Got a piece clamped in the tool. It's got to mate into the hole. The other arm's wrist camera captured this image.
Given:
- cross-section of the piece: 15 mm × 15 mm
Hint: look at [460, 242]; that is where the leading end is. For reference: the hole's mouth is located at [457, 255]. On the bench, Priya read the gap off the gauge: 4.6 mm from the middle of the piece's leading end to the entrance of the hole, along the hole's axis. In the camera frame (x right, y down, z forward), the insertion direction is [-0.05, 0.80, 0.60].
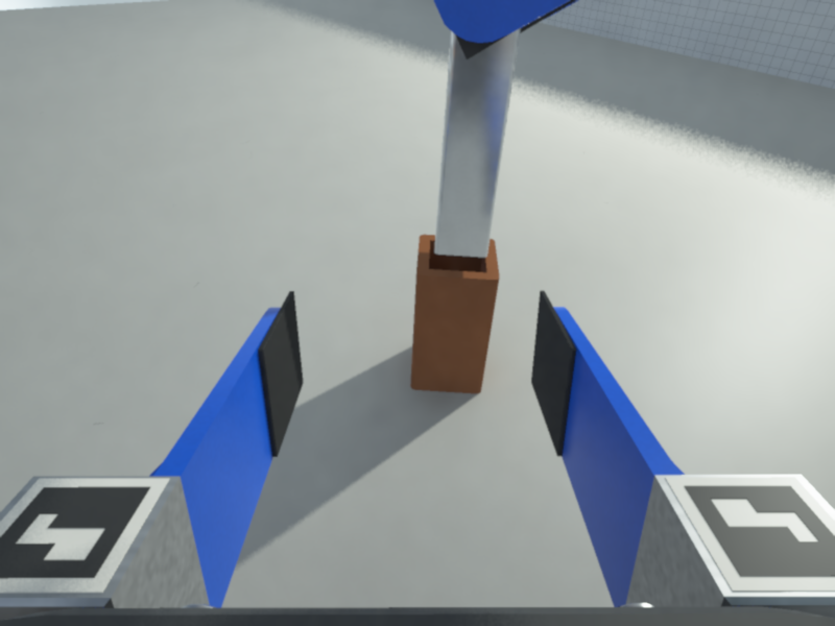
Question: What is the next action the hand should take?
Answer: It's lined up and straight, so push it straight in.
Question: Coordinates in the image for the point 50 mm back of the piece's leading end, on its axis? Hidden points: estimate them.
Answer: [480, 59]
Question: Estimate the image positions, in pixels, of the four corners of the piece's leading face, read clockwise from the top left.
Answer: [435, 228], [484, 231], [487, 257], [434, 254]
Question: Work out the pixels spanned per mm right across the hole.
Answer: 3.4
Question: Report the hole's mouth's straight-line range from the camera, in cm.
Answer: 16.6 cm
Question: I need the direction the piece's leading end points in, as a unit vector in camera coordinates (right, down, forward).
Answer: [-0.05, 0.79, 0.61]
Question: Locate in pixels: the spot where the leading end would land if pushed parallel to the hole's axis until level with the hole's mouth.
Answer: [459, 255]
